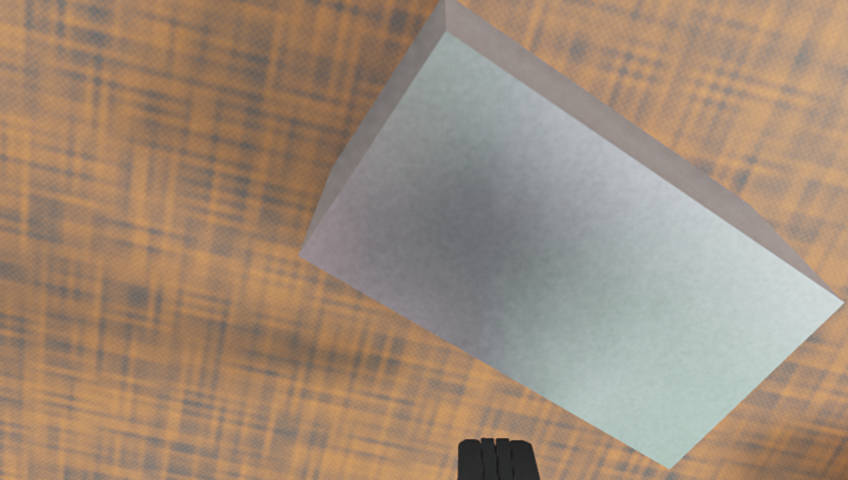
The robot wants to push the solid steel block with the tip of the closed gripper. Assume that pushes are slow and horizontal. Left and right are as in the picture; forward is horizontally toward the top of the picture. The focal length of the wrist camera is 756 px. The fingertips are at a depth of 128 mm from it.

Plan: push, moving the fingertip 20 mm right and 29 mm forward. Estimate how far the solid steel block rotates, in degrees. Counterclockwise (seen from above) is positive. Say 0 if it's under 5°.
28

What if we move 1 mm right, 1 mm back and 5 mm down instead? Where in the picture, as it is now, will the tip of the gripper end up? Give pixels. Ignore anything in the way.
[499, 436]
